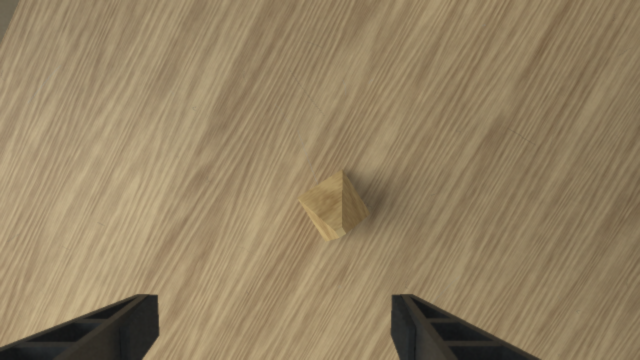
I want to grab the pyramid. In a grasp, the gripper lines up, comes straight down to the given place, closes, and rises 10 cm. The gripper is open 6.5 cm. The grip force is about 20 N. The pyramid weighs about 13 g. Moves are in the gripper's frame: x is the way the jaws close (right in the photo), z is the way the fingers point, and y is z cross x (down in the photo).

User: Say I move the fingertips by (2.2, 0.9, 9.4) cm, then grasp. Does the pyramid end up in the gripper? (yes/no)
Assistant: no
